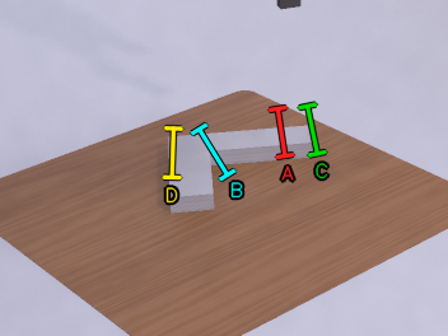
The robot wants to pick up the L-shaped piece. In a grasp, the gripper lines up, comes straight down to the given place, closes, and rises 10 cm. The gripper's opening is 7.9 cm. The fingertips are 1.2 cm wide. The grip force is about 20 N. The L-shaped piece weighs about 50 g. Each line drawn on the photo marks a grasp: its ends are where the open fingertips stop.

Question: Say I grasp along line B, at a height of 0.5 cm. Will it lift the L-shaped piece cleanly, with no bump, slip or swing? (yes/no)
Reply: yes
